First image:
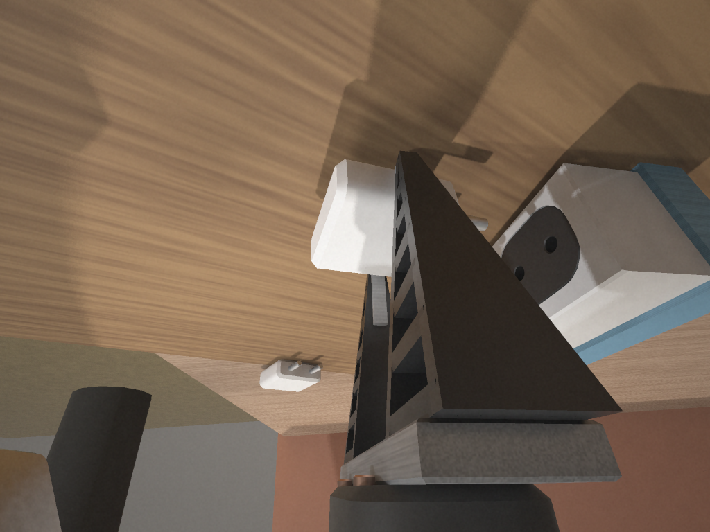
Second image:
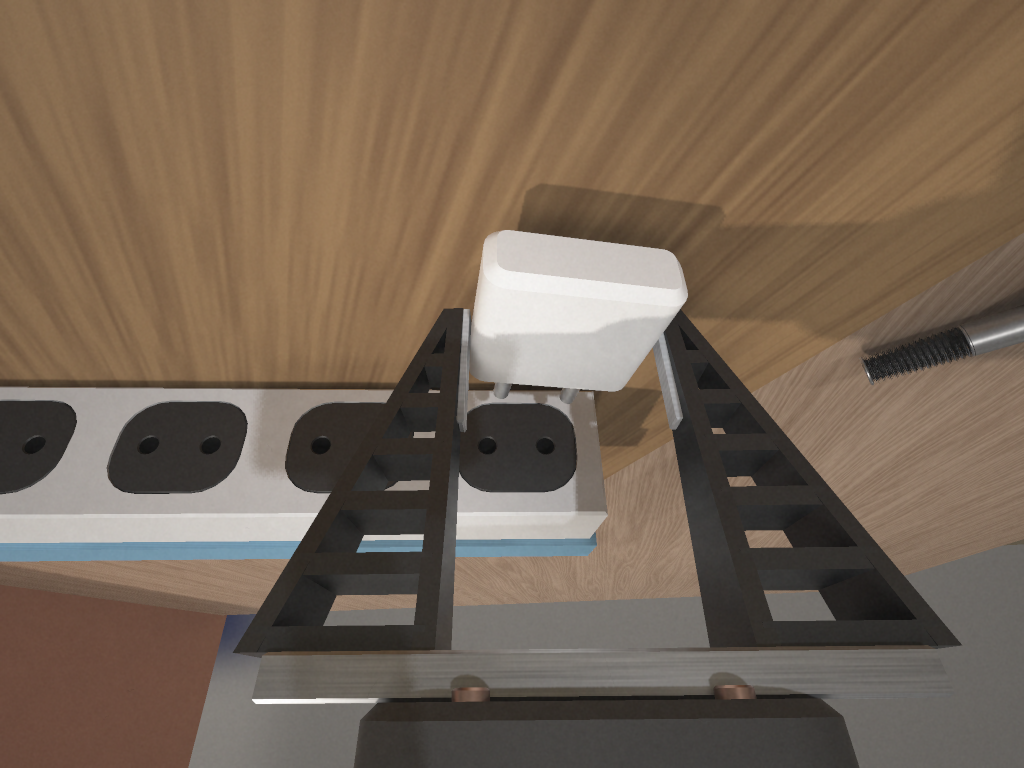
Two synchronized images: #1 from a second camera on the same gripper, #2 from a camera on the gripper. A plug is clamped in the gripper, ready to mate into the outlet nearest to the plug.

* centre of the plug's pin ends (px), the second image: (533, 395)
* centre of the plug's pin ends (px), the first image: (468, 241)
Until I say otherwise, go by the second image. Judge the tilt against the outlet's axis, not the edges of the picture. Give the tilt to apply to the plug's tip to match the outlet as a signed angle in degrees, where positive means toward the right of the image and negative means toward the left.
+6.6°
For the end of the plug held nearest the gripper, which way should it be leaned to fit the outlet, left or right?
left
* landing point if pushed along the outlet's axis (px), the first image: (535, 246)
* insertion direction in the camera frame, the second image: [-0.05, 0.51, 0.86]
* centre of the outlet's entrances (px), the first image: (533, 259)
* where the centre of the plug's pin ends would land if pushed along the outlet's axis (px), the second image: (526, 435)
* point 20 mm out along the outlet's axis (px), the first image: (484, 256)
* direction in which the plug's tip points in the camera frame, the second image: [-0.16, 0.50, 0.85]
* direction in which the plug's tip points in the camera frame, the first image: [0.95, 0.12, 0.28]
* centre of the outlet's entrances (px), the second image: (516, 445)
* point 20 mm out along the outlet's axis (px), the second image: (520, 418)
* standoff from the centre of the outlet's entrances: 27.0 mm
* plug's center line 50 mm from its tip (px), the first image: (332, 220)
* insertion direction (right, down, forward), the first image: [0.98, 0.05, 0.18]
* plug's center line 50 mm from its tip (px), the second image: (585, 272)
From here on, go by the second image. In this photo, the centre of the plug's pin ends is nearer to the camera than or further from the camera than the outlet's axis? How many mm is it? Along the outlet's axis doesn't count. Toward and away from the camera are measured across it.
further, 4.1 mm
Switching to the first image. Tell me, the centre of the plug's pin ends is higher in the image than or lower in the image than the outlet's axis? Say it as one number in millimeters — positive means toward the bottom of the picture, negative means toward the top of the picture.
-5.0
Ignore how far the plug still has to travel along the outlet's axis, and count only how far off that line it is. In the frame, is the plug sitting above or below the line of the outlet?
Above
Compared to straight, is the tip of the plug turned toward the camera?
No
